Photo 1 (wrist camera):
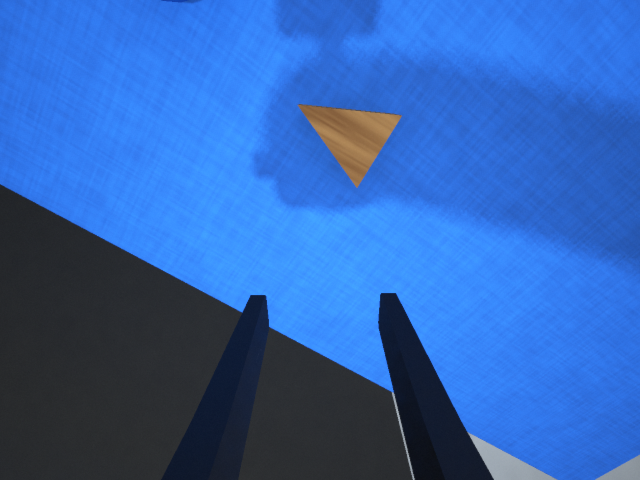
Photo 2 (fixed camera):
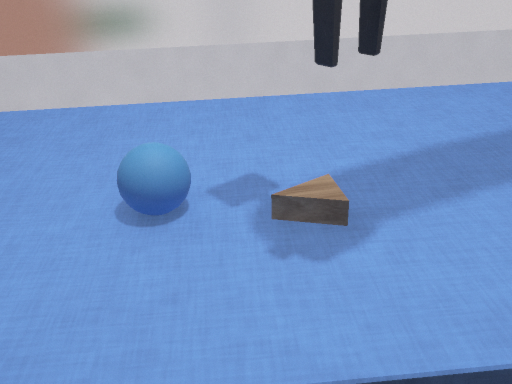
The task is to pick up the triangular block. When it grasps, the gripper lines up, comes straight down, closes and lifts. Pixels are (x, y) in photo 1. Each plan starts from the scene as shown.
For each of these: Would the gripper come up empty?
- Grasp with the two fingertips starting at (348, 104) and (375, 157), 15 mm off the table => Yes
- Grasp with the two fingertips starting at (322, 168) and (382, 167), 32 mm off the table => Yes
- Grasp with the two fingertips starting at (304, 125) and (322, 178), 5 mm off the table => Yes
